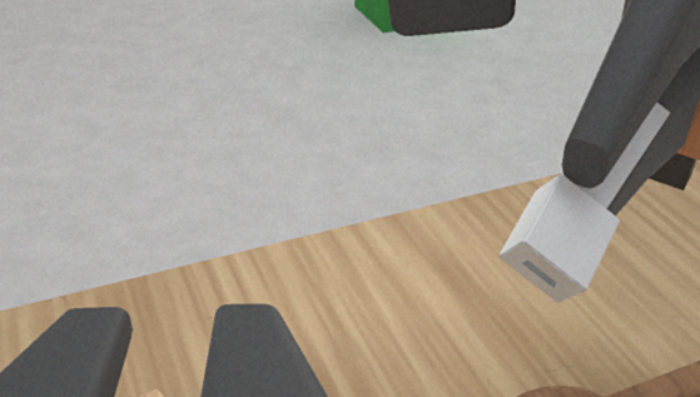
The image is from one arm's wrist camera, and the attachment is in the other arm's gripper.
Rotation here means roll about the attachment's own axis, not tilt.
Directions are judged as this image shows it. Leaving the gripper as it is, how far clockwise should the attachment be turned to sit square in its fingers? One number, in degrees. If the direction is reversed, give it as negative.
-31
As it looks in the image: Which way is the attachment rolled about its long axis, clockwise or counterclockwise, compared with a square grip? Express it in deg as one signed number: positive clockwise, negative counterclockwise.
31
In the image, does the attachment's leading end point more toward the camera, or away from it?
Toward
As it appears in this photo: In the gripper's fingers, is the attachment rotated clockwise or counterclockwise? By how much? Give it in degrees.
Clockwise, 31°
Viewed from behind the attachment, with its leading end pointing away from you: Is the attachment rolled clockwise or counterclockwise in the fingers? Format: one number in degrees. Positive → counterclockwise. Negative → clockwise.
31
